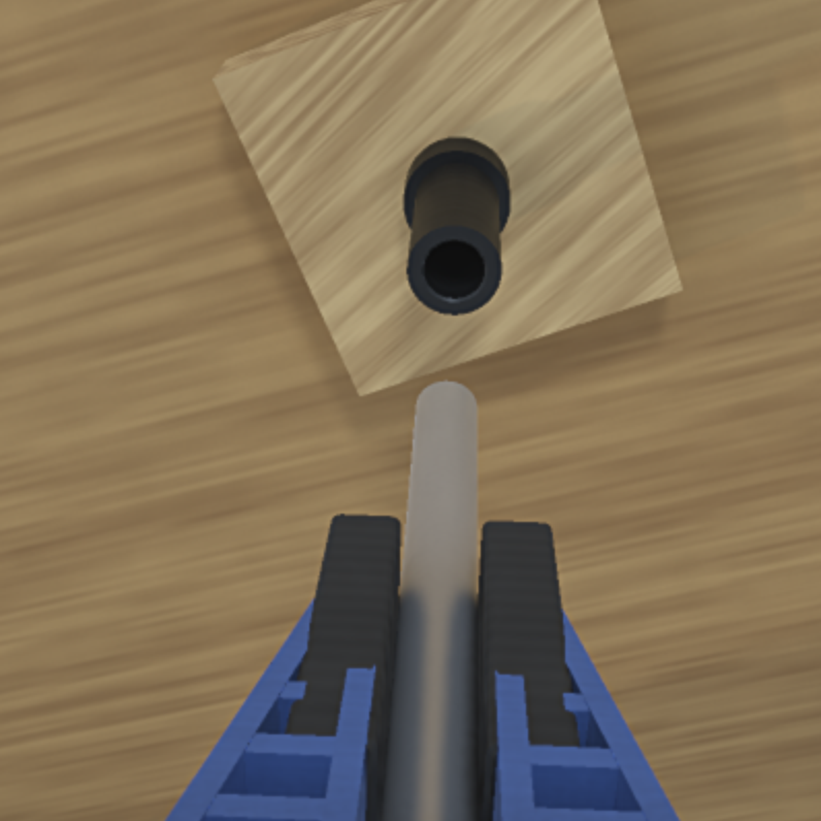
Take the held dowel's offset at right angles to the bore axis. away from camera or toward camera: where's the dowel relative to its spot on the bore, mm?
away from camera, 4 mm
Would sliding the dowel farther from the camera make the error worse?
Yes
